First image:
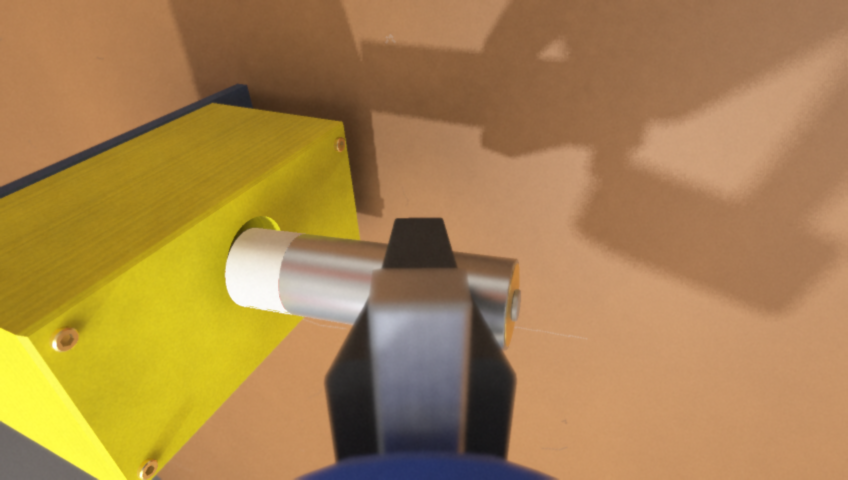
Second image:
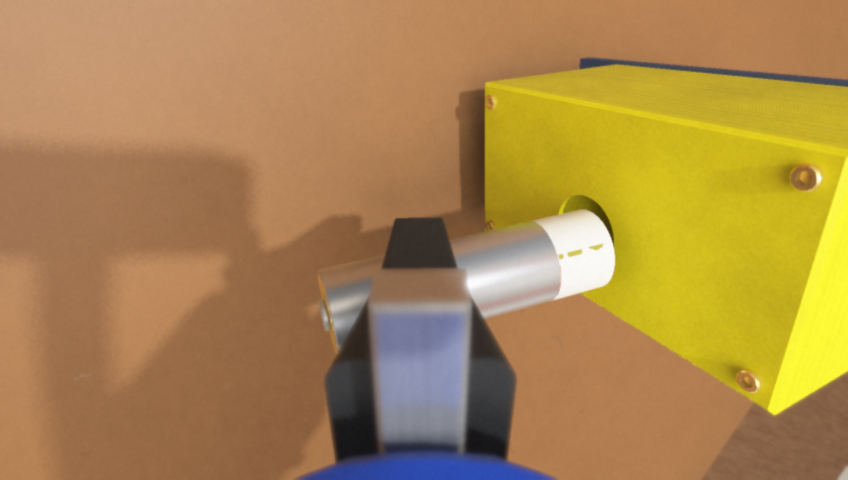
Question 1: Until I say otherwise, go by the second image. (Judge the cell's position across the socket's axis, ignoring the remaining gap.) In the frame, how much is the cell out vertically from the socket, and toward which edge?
4.2 mm, toward the bottom edge

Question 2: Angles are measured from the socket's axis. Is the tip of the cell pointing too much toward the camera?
Yes

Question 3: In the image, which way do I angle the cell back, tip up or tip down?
Tip up

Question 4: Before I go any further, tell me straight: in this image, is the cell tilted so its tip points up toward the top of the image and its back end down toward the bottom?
No

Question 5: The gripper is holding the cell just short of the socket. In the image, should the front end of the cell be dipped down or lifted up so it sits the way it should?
up

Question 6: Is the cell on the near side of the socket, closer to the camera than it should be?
Yes

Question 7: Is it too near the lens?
Yes

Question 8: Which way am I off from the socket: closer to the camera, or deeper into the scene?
Closer to the camera.
